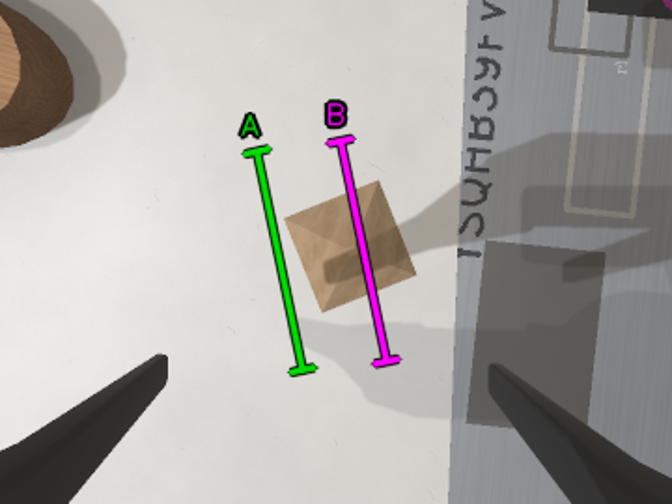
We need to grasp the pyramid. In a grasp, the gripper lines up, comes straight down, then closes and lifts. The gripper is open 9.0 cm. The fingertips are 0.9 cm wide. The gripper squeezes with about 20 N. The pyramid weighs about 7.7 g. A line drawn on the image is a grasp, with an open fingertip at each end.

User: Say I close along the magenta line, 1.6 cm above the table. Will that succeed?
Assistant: No.
